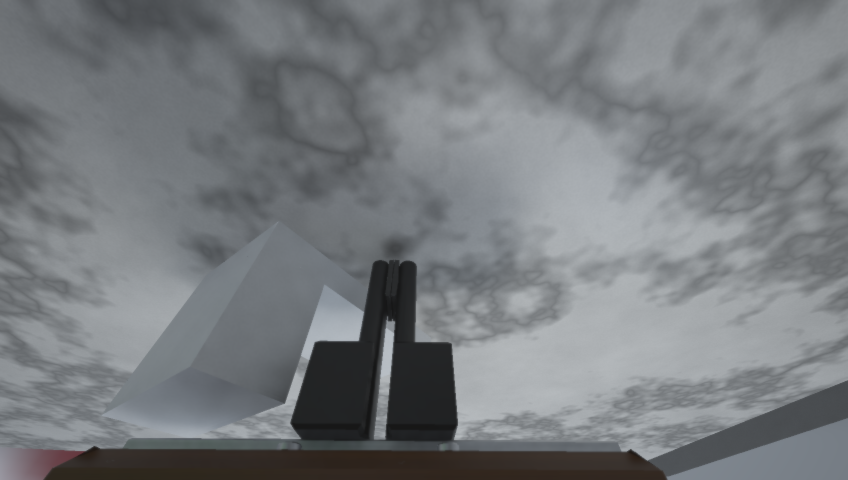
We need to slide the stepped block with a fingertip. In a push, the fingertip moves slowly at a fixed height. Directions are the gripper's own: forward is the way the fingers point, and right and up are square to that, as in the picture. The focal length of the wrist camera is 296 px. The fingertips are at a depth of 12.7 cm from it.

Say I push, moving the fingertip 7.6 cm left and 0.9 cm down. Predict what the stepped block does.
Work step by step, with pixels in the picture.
The push goes from (395, 273) to (225, 283).
In the picture, it goes mostly left.
The center of mass is at (288, 329). Projected to the push's height, it's at (298, 303).
The push's line passes above the center of mass.
Pushing left, above the center of mass, turns it counterclockwise.
Answer: It slides, and turns counterclockwise by about 60° (seen from above).
